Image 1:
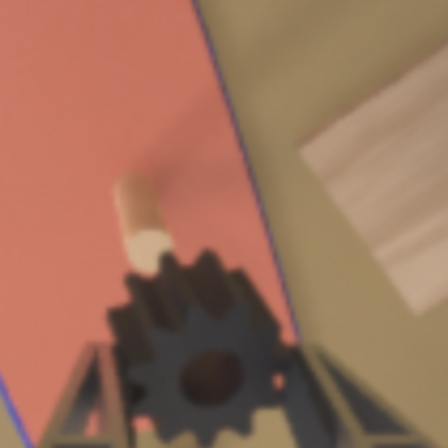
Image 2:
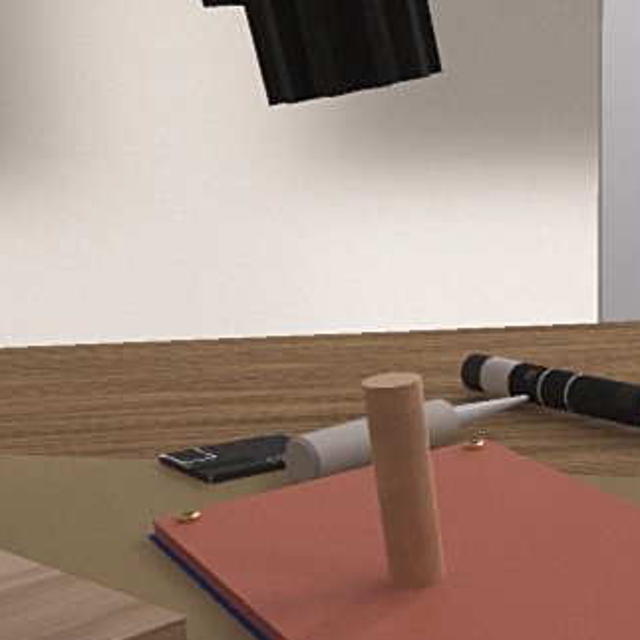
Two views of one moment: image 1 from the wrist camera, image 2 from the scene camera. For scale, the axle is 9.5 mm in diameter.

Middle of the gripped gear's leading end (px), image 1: [182, 319]
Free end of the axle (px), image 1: [150, 250]
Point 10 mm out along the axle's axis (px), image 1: [156, 271]
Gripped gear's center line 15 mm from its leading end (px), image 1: [206, 366]
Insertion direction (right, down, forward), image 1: [0.00, -0.53, 0.85]
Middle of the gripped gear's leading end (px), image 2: [356, 88]
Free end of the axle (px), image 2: [391, 379]
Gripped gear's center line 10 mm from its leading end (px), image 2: [339, 15]
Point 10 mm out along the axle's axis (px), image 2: [383, 318]
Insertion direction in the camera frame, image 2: [0.07, 0.93, 0.36]
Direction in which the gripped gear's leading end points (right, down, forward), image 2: [0.17, 0.91, 0.37]
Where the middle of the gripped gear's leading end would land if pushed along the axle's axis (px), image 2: [395, 392]
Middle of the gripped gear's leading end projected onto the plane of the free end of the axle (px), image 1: [152, 214]
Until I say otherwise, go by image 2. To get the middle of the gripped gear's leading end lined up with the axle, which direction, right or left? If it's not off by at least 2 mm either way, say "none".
none
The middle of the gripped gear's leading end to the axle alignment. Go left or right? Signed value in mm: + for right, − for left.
0
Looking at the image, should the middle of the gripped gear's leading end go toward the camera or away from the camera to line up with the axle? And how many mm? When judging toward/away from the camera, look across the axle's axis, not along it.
Away, 8 mm
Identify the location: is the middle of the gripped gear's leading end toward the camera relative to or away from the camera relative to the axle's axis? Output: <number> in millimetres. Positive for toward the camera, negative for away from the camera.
8
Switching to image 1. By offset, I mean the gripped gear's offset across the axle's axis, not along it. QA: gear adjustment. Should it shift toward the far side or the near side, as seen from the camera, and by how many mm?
Far side, 8 mm
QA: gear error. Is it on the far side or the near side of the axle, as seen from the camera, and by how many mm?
Near side, 8 mm
